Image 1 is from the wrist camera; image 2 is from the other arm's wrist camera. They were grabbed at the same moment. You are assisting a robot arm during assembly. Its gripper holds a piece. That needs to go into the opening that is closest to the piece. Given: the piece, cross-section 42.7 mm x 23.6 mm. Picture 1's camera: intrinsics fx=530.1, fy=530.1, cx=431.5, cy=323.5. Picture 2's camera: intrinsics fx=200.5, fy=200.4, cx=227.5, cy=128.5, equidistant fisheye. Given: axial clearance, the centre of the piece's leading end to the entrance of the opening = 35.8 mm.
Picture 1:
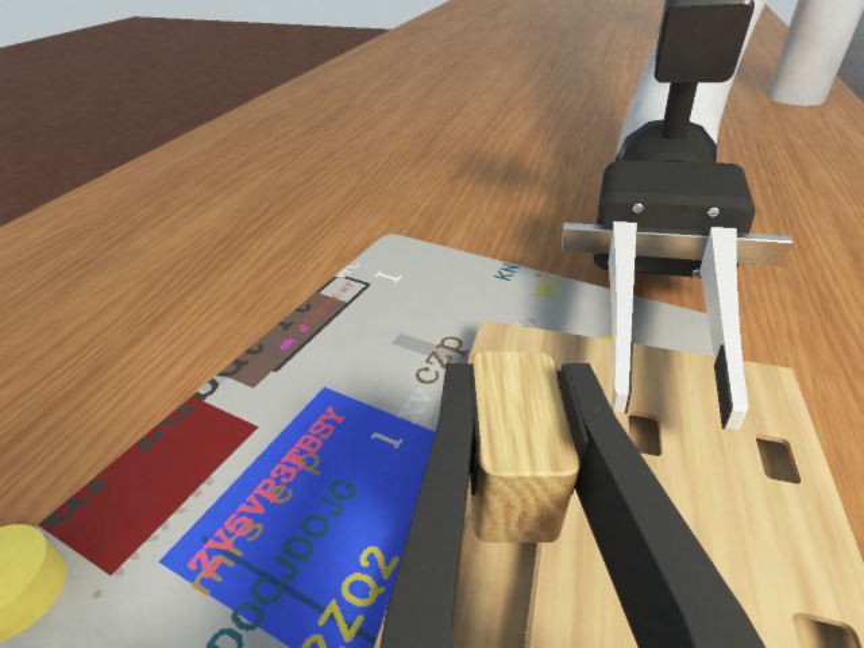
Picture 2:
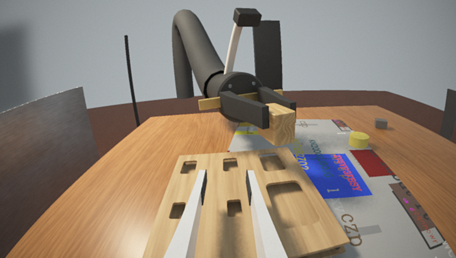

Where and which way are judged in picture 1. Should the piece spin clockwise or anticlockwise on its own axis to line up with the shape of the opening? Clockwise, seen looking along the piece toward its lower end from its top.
Clockwise
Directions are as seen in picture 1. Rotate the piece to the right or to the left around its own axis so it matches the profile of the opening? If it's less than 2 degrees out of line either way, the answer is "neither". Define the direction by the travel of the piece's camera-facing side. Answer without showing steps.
Left
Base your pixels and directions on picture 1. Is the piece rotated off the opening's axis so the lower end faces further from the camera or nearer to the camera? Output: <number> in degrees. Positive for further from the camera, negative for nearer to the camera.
0
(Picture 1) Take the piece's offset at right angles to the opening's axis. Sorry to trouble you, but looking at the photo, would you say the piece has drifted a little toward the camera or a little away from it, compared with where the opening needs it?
away
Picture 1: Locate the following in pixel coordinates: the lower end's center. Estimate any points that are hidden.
(509,475)
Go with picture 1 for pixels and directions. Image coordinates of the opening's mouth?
(492,582)
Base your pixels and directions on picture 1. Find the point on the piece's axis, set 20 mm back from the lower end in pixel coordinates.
(516,431)
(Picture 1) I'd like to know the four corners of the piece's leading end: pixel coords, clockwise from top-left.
(467,421), (536,421), (560,542), (476,542)
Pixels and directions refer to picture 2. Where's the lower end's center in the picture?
(275,137)
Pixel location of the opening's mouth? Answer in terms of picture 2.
(271,160)
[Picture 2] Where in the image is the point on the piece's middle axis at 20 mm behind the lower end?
(275,118)
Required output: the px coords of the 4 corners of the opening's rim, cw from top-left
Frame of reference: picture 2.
(258,153), (276,151), (286,168), (264,171)
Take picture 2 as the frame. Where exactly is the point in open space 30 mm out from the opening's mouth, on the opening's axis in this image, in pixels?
(271,136)
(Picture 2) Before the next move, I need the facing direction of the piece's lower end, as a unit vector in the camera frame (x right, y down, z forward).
[0.08, 0.94, 0.34]
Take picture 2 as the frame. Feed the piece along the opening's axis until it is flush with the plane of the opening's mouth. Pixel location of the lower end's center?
(274,166)
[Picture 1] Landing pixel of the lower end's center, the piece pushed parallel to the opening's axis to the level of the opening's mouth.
(501,539)
